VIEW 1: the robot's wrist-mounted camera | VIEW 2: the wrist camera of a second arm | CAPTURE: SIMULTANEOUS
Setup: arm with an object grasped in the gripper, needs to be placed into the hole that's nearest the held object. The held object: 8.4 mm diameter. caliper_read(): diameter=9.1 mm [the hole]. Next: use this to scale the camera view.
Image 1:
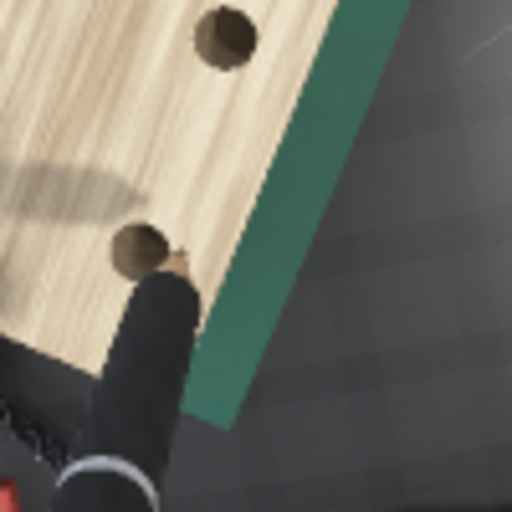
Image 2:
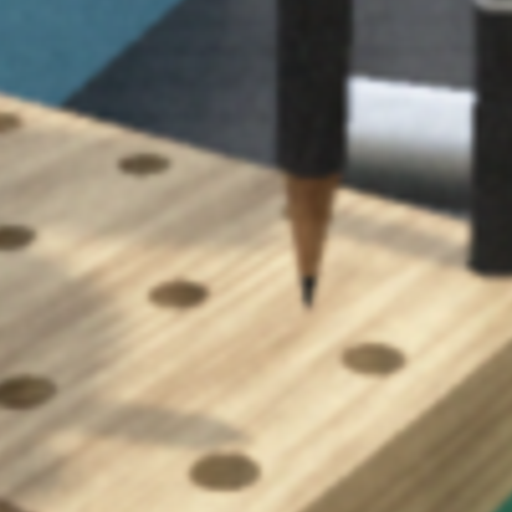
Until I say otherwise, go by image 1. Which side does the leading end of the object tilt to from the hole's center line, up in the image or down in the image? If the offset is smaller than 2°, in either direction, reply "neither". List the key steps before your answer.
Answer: Leading end at [182, 250]
50 mm back along its center line: [130, 421]
If it were straight, that would be at [102, 380]
The difference has a component of 40.5 px down in the image
At about 10.06 px/mm, that's 40.5 / 10.06 = 4.0 mm
Its back end leans asin(4.0 / 50) = 5° that way, so its leading end points up in the image
Final answer: Up
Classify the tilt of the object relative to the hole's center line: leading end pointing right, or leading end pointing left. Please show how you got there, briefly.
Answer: Leading end at [182, 250]
50 mm back along its center line: [130, 421]
If it were straight, that would be at [102, 380]
The difference has a component of 26.2 px right
At about 10.68 px/mm, that's 26.2 / 10.68 = 2.5 mm
Its back end leans asin(2.5 / 50) = 3° that way, so its leading end points left
Final answer: Left
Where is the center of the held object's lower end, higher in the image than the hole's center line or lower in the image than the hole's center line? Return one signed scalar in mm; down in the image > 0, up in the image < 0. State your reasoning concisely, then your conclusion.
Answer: Leading end at [182, 250], hole at [139, 252]
Gap along the axis ≈ 20.7 mm
Pushed straight in, it lands at [203, 214]
Its miss has a component of 40.0 px up in the image
Scale that way ≈ 6.77 px/mm
Offset = 40.0 / 6.77 = 5.9 mm
Final answer: -5.9
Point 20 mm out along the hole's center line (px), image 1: [112, 290]
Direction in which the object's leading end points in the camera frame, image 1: [0.04, -0.14, 0.99]
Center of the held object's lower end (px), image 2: [308, 307]
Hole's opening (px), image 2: [224, 471]
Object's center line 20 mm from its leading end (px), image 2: [311, 161]
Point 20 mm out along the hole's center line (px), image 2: [220, 327]
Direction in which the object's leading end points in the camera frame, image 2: [0.02, 0.88, 0.47]
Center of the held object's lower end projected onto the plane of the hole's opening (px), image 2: [309, 455]
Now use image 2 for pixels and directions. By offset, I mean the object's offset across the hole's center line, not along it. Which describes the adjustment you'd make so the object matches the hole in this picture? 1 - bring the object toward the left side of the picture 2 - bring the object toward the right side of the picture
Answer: 1
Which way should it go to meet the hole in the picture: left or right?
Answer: Left
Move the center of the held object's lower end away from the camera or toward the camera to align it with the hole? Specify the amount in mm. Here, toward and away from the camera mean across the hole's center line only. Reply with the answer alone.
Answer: Toward, 3.4 mm
